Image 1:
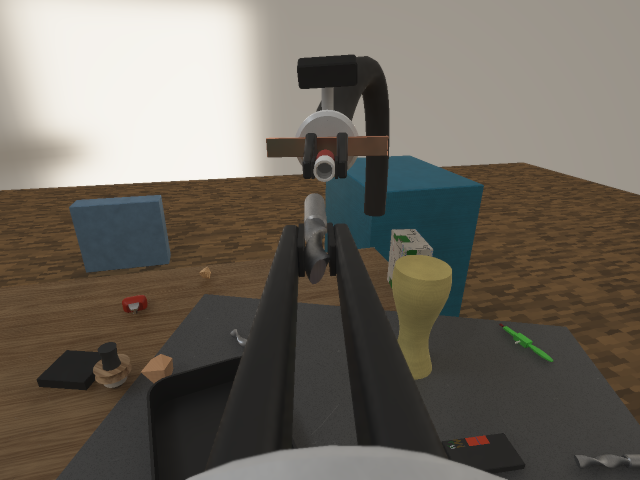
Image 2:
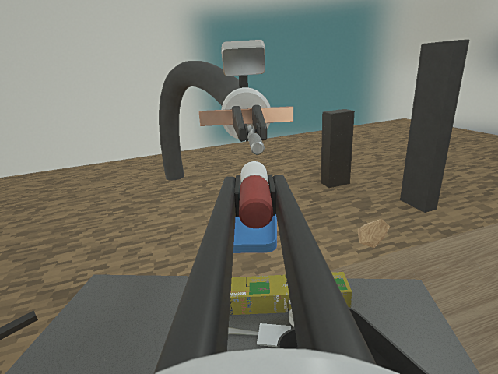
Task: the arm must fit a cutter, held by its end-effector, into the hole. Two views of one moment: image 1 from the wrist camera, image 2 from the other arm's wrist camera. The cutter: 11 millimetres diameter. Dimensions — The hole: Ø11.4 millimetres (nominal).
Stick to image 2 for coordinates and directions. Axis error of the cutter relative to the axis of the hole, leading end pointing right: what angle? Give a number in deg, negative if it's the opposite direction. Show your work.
Leading end at x=257, y=148
50 mm back along its center line: x=253, y=135
If it were straight, that would be at x=256, y=133
The difference has a component of 3.1 px left
At about 1.05 px/mm, that's 3.1 / 1.05 = 3.0 mm
Its tail end leans asin(3.0 / 50) = 3° that way, so its leading end points right
=> 3

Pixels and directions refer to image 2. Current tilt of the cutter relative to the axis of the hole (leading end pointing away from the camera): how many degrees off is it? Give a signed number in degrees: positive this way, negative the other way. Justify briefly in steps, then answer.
Leading end at x=257, y=148
50 mm back along its center line: x=253, y=135
If it were straight, that would be at x=256, y=133
The difference has a component of 1.9 px farther from the camera
At about 1.04 px/mm, that's 1.9 / 1.04 = 1.8 mm
Its tail end leans asin(1.8 / 50) = 2° that way, so its leading end points closer to the camera
=> -2

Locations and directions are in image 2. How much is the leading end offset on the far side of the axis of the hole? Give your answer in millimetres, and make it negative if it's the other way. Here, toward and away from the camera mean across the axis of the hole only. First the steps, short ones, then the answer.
Leading end at x=257, y=148, hole at x=253, y=173
Gap along the axis ≈ 63.5 mm
Pushed straight in, it lands at x=261, y=179
Its miss has a component of 6.5 px farther from the camera
Scale that way ≈ 1.56 px/mm
Offset = 6.5 / 1.56 = 4.2 mm
=> 4.2

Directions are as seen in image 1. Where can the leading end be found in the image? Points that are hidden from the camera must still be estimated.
x=314, y=202

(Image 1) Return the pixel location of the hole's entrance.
x=324, y=171

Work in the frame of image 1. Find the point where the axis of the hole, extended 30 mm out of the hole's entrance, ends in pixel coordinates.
x=323, y=181

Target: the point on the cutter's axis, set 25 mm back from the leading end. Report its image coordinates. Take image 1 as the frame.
x=315, y=218

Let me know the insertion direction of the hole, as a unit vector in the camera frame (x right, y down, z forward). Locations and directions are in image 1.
[0.03, -0.38, 0.93]

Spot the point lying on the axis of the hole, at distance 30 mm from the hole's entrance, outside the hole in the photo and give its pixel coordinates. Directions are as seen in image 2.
x=253, y=157

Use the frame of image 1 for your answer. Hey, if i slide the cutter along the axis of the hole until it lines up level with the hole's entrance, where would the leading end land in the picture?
x=318, y=176
